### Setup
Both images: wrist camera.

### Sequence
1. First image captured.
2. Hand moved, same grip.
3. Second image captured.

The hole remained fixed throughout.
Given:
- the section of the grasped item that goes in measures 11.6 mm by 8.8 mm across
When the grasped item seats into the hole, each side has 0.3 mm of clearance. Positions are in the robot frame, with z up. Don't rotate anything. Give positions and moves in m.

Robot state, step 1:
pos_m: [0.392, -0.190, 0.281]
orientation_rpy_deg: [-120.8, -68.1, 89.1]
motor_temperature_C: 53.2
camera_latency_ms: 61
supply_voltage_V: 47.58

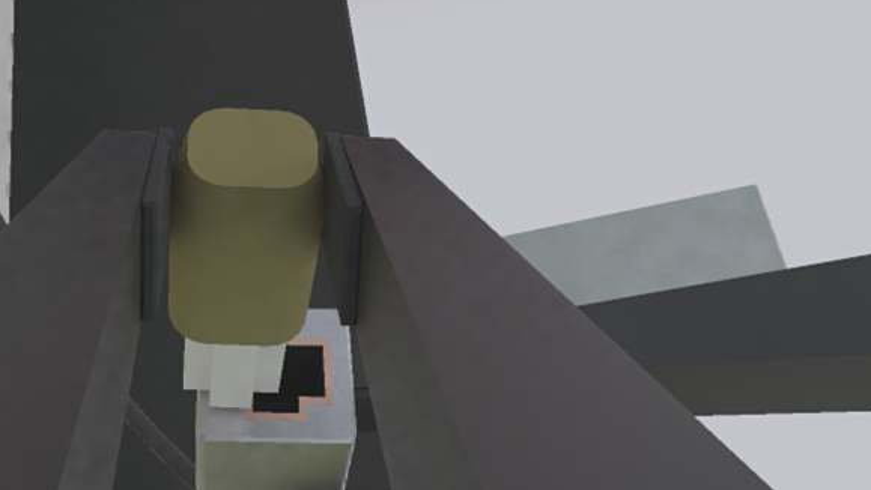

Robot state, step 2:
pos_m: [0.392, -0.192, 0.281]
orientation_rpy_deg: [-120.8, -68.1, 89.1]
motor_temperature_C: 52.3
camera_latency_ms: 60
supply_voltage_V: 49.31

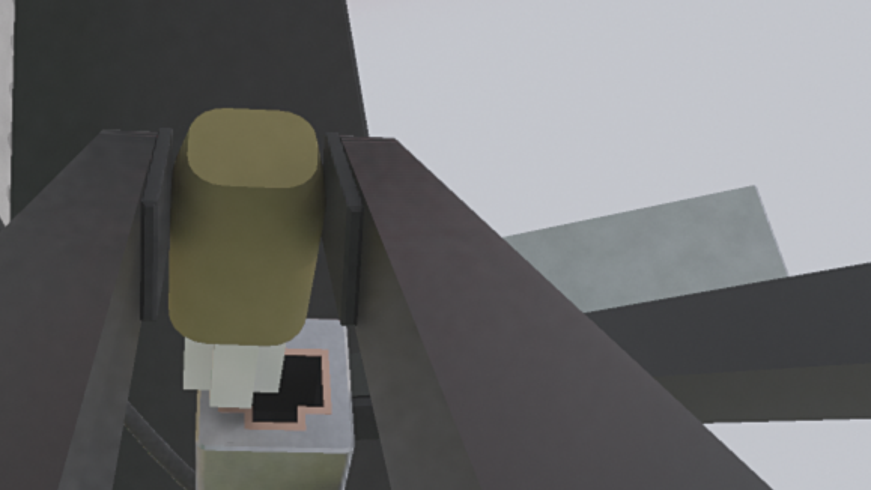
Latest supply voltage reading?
49.31 V
